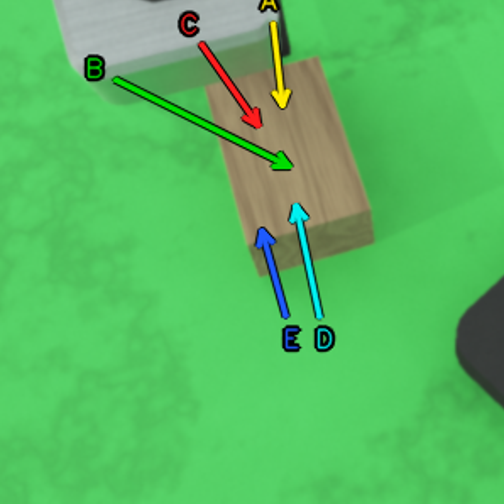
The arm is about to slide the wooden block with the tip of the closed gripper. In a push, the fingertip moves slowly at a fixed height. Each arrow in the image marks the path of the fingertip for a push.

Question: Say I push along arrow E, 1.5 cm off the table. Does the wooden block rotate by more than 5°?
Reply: Yes

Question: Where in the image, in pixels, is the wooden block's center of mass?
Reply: (289, 164)

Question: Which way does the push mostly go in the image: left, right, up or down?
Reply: up
